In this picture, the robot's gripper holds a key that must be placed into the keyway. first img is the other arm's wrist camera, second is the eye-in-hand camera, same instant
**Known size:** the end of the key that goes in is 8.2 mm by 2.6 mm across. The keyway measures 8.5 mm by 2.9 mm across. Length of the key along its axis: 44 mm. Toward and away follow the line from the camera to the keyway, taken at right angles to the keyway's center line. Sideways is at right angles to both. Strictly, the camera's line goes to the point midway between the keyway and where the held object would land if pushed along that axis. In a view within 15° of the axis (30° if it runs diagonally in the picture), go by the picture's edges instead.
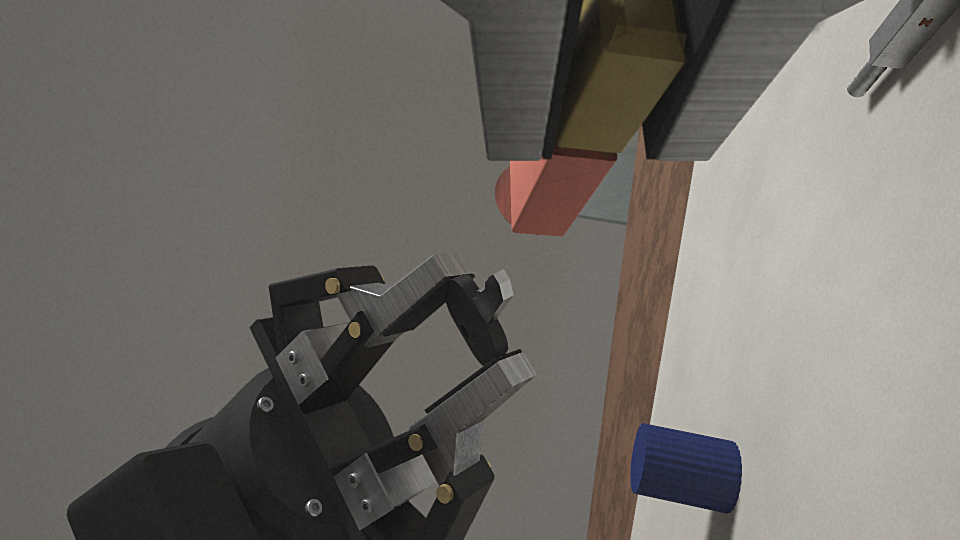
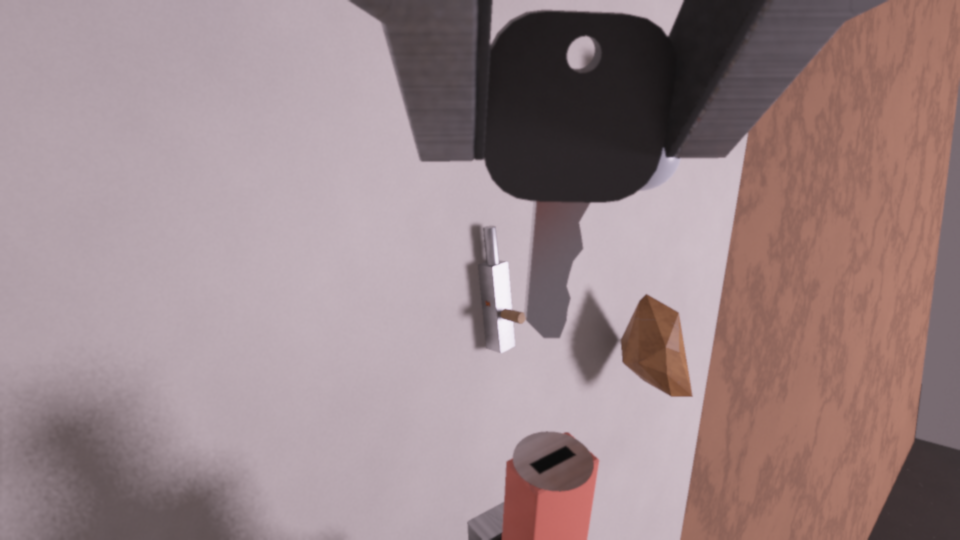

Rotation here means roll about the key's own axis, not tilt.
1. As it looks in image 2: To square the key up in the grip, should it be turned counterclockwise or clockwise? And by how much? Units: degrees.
0 deg
